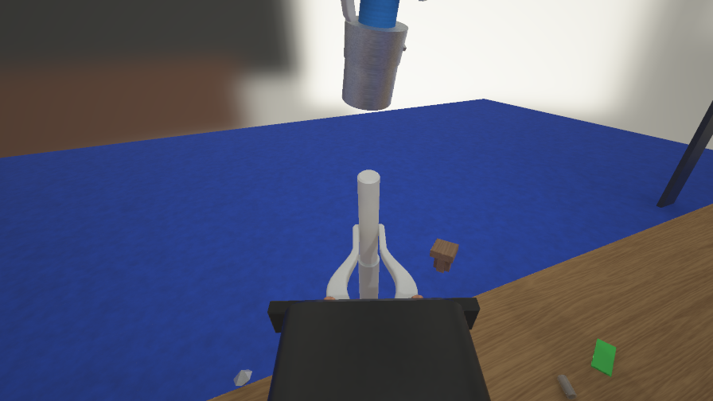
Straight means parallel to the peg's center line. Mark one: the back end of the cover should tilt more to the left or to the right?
left

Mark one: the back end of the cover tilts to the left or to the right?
right

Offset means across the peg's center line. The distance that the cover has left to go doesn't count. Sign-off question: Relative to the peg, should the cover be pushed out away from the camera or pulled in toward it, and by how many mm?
In toward the camera, 15 mm

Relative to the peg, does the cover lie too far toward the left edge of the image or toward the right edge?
It lies too far toward the left edge.
